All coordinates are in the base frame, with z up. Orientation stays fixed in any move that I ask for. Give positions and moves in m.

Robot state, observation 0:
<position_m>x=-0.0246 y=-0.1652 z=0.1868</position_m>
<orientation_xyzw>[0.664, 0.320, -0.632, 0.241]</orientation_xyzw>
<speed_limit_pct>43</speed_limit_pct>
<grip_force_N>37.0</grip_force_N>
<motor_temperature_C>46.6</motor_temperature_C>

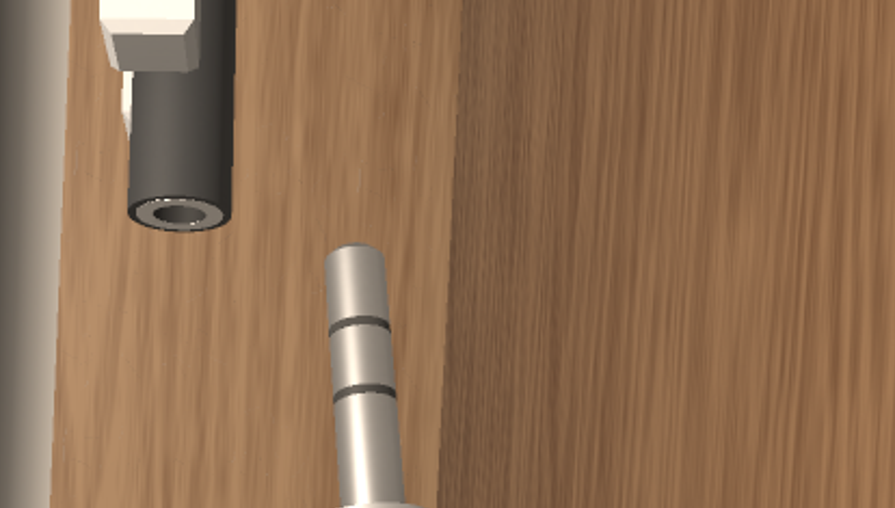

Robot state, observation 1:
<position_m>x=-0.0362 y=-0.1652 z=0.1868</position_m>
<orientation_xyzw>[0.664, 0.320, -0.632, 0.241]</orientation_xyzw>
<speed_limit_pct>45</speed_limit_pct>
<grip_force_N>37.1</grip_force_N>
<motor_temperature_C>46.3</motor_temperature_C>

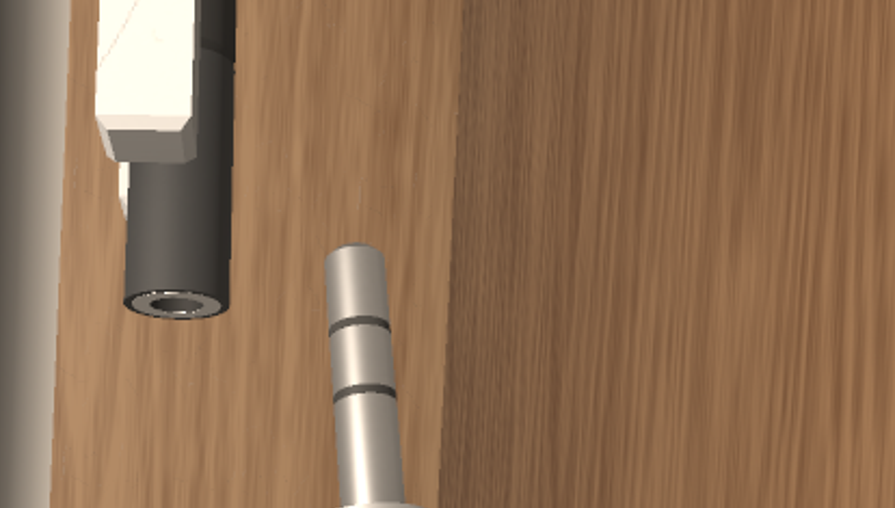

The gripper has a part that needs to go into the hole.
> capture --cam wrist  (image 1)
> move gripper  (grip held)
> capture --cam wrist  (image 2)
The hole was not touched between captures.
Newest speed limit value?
45%

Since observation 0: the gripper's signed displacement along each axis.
x=-0.0116 y=0.0000 z=0.0000

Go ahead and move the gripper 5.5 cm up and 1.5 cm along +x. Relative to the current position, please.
x=0.0150 y=0.0000 z=0.0550
